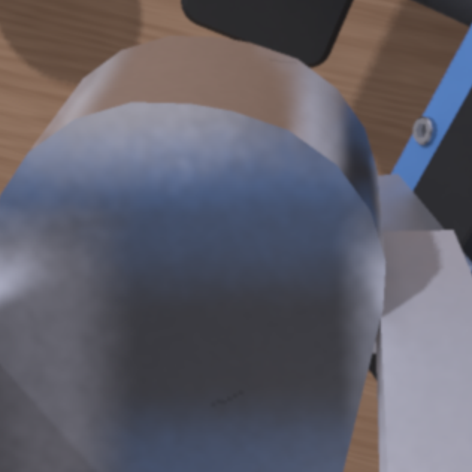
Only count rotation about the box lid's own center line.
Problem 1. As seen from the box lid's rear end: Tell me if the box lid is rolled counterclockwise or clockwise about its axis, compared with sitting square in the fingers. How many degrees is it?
clockwise, 12°
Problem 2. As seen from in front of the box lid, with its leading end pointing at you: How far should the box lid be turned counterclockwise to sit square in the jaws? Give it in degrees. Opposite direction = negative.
-12
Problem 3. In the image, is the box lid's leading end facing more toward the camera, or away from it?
away
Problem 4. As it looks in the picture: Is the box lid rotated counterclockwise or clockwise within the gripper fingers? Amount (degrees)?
clockwise, 12°
